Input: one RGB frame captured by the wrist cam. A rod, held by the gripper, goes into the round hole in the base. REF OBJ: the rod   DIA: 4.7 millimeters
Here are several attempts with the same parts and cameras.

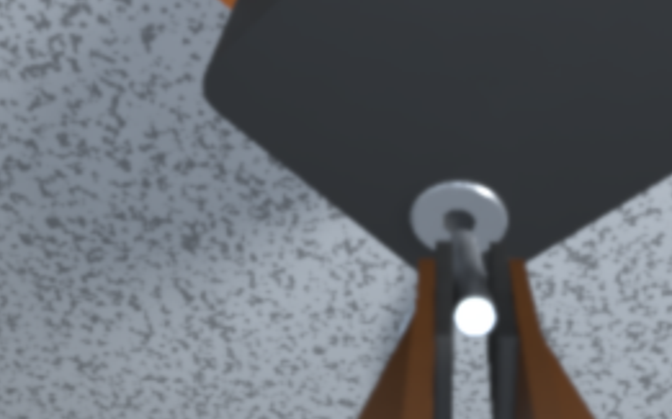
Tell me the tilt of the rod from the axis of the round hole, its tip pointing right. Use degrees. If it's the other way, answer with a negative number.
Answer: -2

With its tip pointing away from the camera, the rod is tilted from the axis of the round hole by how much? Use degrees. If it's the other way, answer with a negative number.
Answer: 33

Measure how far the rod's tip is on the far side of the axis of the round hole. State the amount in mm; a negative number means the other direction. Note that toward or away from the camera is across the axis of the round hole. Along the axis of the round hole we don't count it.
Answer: -4.2

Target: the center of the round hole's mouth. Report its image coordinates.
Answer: [458, 222]

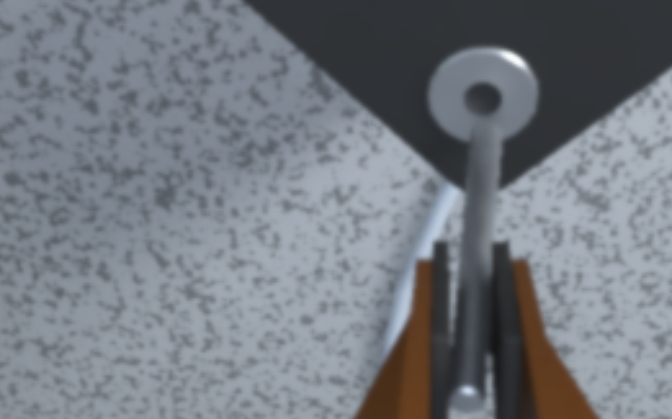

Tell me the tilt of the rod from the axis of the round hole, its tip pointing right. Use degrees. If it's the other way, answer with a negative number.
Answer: 3

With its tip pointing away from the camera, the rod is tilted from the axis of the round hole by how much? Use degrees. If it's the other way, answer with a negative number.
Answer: -4

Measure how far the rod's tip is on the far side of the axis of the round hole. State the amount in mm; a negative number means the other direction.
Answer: 4.2

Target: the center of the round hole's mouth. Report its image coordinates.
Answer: [482, 99]

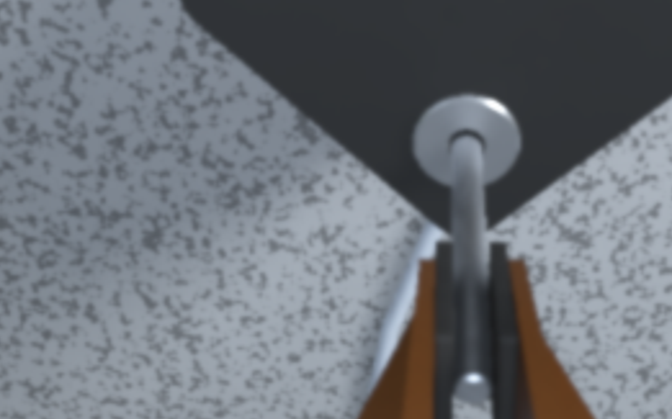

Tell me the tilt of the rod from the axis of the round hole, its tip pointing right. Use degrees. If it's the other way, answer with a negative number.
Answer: 0

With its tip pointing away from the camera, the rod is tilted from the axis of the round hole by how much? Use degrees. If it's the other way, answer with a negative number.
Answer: 0

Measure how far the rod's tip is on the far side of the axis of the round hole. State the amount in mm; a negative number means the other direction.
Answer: 0.0

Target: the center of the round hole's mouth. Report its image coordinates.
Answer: [466, 145]

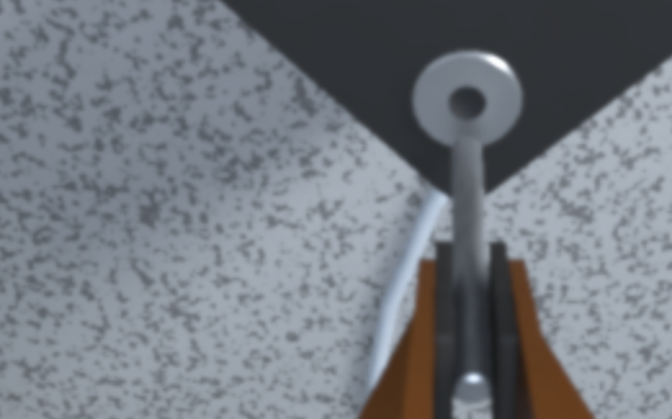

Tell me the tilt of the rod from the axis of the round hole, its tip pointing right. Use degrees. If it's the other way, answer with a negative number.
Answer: 0

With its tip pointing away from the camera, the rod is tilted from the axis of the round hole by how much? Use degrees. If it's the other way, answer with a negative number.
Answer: 0

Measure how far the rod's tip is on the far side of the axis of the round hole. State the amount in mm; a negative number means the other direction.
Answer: 6.5

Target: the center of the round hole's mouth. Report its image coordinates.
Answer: [466, 103]

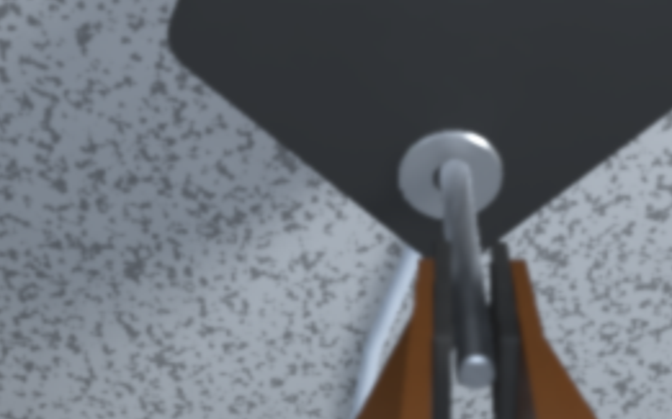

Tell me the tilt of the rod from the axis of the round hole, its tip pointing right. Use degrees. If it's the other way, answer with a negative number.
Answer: 0

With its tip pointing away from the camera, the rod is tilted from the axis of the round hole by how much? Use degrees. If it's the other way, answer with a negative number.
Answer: 7

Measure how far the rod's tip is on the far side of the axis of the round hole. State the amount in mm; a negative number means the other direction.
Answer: -2.1

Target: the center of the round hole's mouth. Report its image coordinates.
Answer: [450, 178]

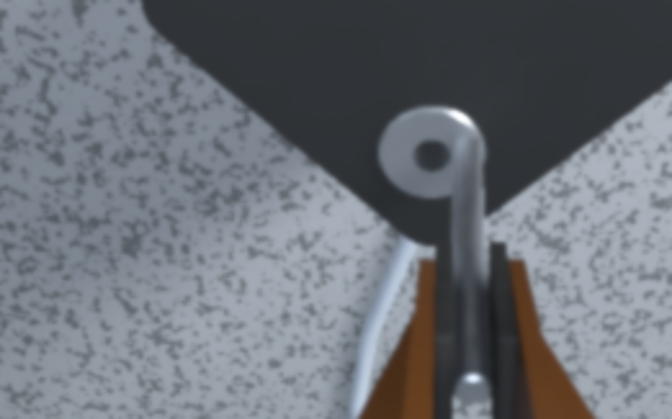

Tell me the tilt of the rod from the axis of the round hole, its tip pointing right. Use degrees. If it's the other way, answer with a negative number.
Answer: 0

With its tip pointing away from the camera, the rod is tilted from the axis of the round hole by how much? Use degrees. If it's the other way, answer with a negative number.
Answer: 0

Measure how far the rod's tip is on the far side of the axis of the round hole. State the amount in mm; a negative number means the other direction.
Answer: -1.4

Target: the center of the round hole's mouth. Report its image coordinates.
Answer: [431, 155]

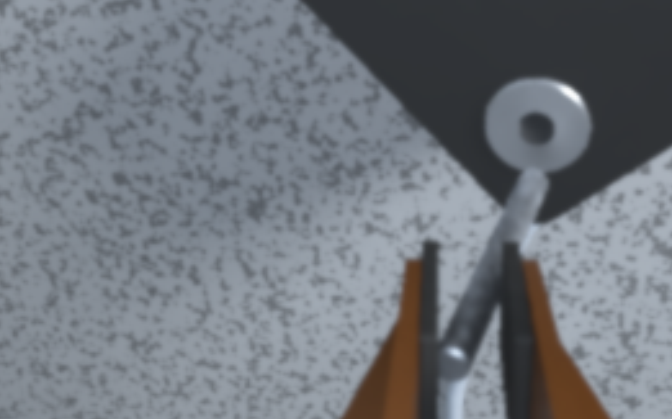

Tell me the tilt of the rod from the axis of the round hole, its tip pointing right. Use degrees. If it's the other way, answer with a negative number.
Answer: 5

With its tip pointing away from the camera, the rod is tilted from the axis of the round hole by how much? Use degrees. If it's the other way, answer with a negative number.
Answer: 7

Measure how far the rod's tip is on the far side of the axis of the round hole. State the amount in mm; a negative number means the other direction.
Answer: 6.7

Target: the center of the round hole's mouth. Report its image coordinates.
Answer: [536, 129]

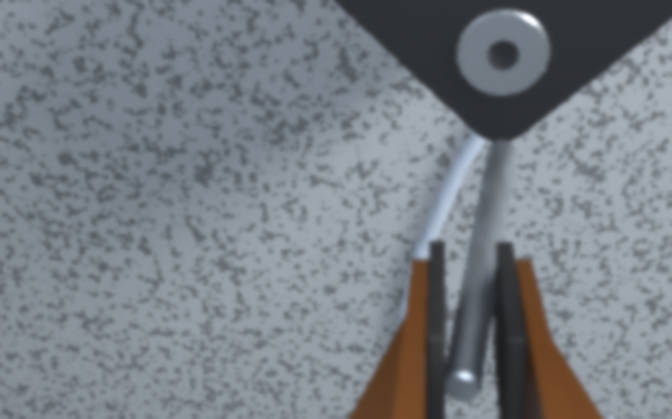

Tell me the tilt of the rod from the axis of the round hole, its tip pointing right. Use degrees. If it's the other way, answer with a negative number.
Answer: 8

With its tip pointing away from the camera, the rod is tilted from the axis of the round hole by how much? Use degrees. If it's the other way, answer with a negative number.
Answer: 1

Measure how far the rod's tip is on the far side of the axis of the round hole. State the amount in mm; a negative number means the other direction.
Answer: -0.5

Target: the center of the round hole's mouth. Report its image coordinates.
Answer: [503, 55]
